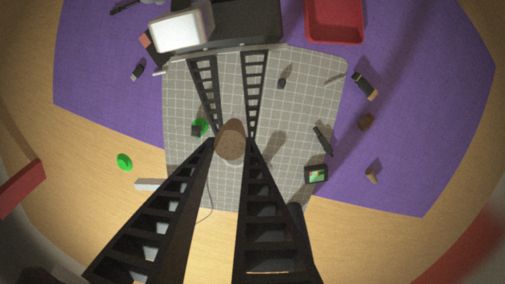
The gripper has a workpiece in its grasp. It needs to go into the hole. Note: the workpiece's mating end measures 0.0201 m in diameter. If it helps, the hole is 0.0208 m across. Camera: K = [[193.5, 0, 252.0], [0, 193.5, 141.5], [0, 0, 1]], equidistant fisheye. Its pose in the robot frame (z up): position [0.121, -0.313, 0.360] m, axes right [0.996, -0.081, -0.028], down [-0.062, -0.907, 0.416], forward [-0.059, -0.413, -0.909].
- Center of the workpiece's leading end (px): (234, 126)
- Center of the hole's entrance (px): (234, 157)
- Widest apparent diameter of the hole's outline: 20 px
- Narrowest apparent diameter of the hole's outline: 16 px
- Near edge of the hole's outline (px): (236, 148)
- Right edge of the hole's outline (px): (244, 159)
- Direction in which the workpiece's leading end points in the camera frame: [-0.03, -0.34, 0.94]
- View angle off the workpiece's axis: 16°
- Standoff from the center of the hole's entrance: 0.009 m
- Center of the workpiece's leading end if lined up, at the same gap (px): (234, 162)
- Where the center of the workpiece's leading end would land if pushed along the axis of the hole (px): (235, 122)
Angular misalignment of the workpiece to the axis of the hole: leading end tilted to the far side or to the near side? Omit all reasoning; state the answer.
Far side
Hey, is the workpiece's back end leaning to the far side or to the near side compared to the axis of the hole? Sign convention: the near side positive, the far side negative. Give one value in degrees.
11
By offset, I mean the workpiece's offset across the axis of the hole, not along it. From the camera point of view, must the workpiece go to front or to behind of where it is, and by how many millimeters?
To behind, 39 mm
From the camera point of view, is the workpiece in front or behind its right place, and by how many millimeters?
In front, 39 mm
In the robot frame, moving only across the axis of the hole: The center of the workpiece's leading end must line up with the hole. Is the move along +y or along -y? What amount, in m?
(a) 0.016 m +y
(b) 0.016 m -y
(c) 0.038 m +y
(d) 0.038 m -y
d
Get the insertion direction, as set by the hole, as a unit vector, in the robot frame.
[0.00, 0.10, -0.99]
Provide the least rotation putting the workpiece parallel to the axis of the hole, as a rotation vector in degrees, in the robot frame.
[10, -3, 0]
